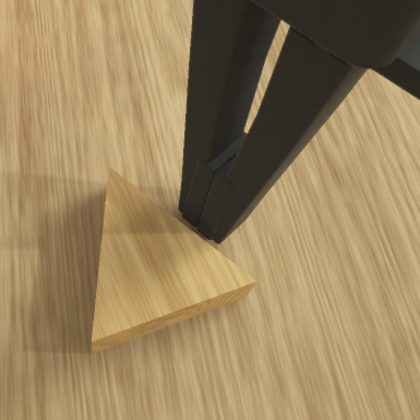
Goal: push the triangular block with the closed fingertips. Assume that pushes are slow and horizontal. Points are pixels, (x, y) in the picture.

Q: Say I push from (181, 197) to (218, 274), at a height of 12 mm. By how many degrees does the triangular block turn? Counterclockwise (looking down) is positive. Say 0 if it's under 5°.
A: -15
